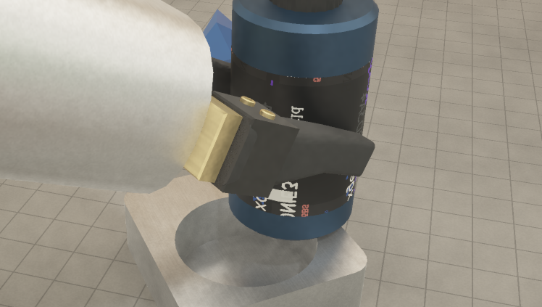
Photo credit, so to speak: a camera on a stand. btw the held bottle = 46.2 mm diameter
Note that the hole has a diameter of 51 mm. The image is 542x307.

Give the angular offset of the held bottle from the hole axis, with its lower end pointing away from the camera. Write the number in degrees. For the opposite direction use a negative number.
-1

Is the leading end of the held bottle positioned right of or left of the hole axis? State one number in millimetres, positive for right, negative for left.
15.3

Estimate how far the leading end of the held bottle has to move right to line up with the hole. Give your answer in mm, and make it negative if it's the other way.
-15.3

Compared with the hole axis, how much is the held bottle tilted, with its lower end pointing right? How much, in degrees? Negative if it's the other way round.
0

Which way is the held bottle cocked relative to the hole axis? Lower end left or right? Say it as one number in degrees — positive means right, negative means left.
0

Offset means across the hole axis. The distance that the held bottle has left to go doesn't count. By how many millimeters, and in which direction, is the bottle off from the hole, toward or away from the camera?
18.1 mm away from the camera

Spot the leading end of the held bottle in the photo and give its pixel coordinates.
(289, 205)

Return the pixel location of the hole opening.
(246, 237)

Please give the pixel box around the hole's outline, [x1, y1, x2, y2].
[174, 195, 317, 287]

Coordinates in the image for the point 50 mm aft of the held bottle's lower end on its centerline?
(299, 84)

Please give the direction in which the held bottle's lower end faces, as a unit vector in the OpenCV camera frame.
[-0.02, 0.83, 0.56]

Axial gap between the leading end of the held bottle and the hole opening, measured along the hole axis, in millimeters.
2.1 mm

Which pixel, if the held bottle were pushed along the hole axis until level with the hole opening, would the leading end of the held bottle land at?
(289, 209)
